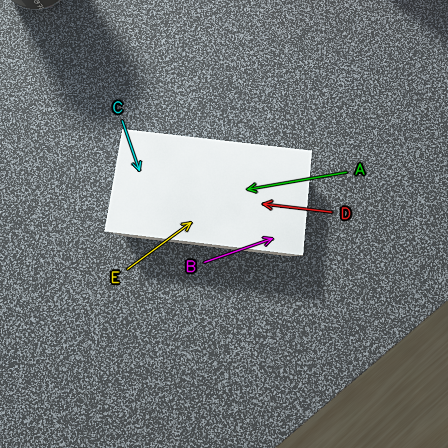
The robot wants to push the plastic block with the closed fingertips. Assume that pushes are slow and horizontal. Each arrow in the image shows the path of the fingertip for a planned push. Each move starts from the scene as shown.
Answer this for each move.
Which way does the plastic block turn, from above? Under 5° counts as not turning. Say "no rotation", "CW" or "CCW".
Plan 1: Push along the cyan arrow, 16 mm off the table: CCW
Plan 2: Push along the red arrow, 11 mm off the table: no rotation
